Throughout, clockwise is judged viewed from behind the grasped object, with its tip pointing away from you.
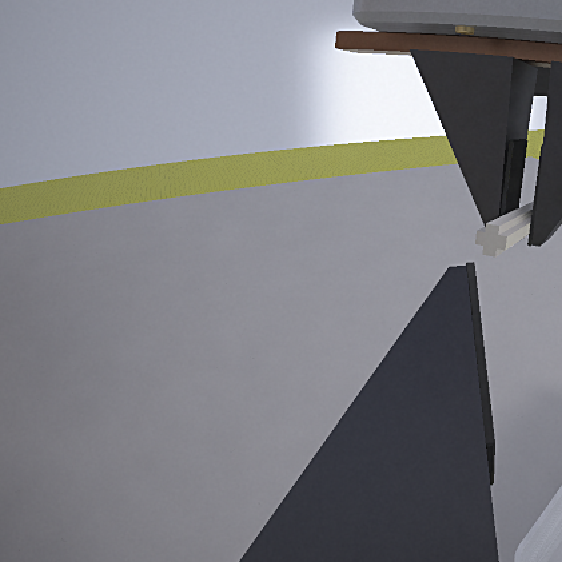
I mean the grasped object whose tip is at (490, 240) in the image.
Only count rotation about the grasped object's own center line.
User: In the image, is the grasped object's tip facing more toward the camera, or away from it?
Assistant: Toward
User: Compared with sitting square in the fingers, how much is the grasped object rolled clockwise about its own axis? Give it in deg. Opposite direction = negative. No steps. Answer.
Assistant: 0
